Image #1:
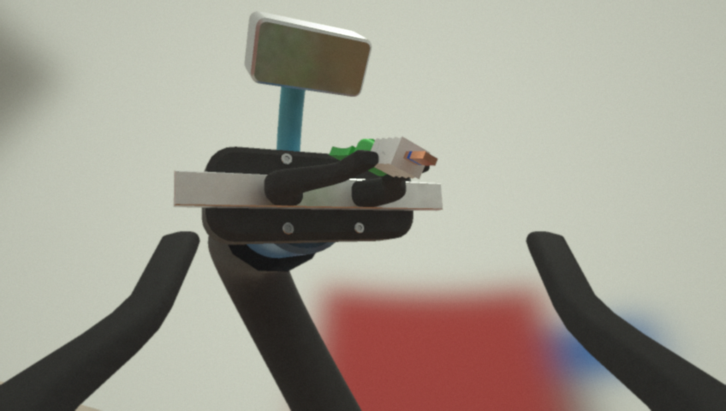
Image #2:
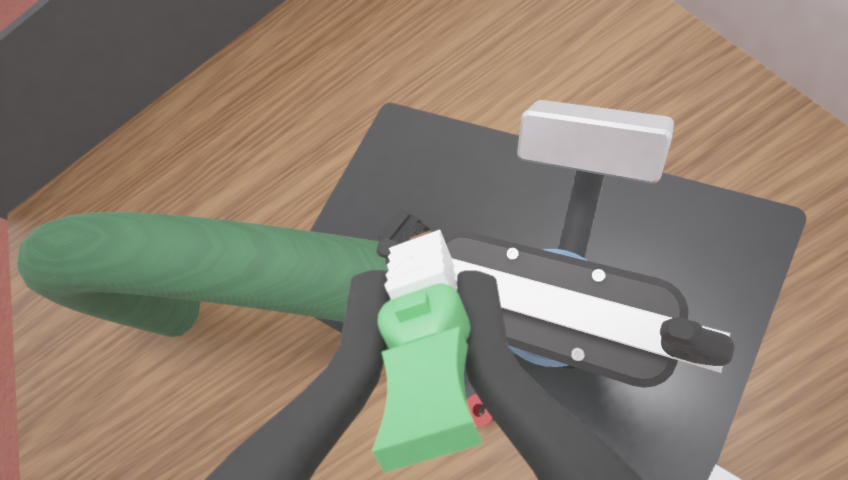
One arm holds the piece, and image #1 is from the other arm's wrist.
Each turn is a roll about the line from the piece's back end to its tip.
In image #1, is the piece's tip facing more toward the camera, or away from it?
toward

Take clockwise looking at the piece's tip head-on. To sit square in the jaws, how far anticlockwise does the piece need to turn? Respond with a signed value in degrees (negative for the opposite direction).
21
